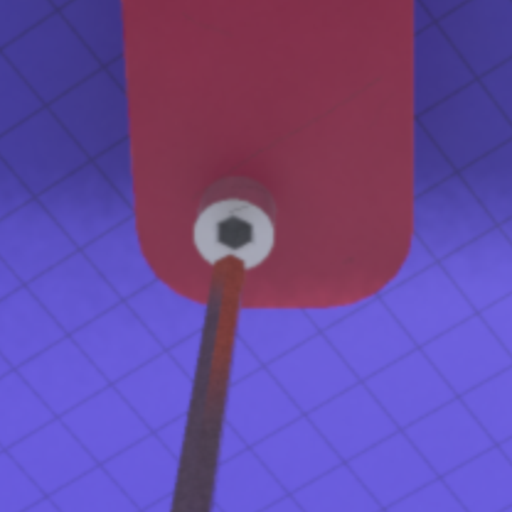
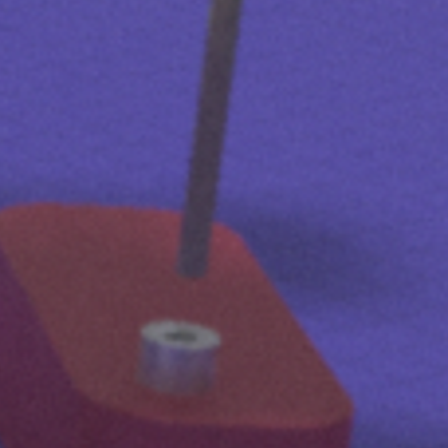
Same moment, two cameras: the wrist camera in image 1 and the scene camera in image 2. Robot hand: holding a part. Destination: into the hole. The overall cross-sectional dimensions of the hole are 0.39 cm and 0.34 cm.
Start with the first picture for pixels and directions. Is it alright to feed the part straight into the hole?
Yes. It's lined up and straight, so guide it straight in.
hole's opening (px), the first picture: (233, 235)
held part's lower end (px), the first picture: (230, 267)
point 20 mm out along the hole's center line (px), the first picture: (216, 348)
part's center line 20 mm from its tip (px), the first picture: (210, 391)
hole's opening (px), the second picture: (181, 335)
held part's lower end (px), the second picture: (190, 274)
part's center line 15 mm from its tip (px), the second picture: (209, 134)
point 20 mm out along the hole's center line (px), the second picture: (206, 148)
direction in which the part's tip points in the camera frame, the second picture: [-0.08, 0.93, 0.36]
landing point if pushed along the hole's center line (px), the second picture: (182, 334)
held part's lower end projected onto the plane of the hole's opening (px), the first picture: (235, 234)
